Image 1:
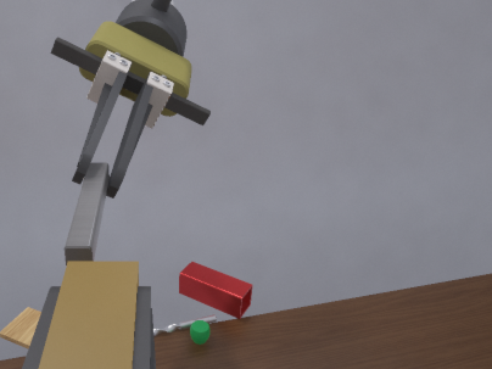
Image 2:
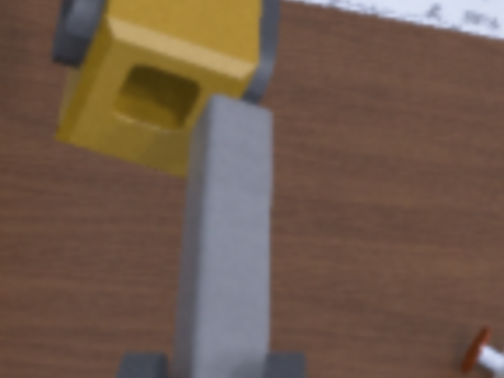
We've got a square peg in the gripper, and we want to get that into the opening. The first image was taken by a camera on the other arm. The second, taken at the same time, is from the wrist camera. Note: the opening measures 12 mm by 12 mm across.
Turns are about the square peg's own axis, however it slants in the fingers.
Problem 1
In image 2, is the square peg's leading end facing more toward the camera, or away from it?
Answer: Away
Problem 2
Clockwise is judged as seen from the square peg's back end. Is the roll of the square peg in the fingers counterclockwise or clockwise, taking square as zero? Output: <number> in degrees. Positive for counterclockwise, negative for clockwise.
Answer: -25
